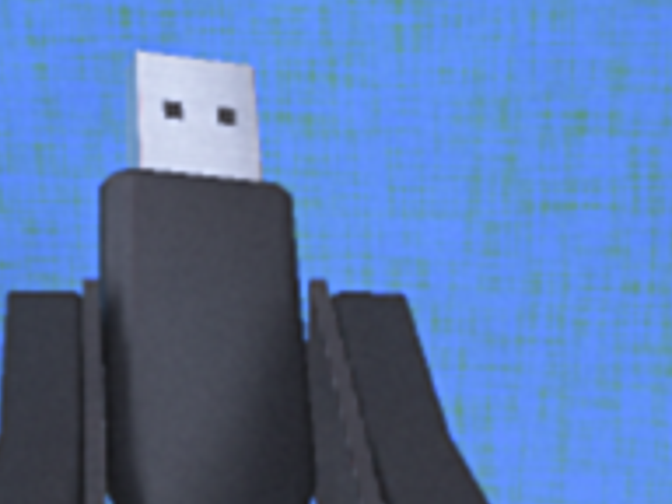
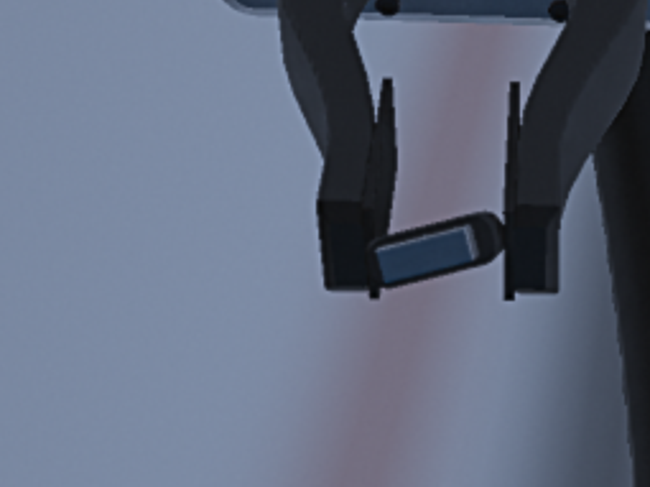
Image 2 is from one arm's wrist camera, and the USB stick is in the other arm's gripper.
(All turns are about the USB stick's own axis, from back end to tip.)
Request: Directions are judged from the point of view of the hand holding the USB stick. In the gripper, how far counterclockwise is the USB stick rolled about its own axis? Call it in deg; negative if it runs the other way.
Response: -15
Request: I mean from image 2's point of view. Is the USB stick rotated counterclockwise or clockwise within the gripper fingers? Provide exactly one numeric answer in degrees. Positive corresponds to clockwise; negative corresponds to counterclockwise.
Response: -15
